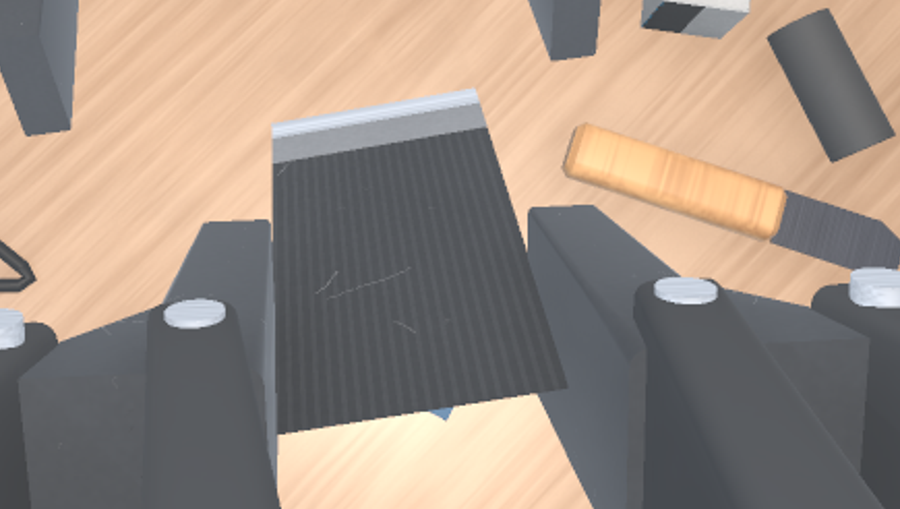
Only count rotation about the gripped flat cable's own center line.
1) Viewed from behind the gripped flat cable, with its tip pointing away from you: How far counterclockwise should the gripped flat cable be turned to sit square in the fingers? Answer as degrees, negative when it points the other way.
-9

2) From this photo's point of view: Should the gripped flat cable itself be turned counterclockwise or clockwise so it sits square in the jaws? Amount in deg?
9 degrees clockwise

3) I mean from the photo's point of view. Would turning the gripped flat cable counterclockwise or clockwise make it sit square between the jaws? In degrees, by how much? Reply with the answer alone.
9 degrees clockwise
